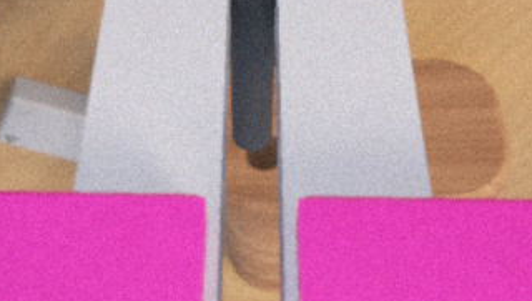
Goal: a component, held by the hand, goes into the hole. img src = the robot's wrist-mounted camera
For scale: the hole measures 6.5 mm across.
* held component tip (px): (252, 134)
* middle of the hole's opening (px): (265, 149)
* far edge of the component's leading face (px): (249, 118)
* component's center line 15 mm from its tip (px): (252, 62)
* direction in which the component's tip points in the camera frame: [0.02, 0.74, 0.67]
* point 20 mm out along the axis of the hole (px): (252, 66)
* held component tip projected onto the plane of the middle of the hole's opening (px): (262, 200)
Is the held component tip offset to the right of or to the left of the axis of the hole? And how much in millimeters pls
1.6 mm left
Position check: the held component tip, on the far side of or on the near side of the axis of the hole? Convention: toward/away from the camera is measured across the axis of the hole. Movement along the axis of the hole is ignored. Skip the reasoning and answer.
near side
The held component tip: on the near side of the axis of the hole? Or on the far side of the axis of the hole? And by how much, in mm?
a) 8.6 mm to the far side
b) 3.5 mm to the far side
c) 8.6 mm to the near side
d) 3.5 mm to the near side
c
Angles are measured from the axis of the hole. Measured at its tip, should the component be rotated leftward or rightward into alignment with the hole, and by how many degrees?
Rightward, 6°
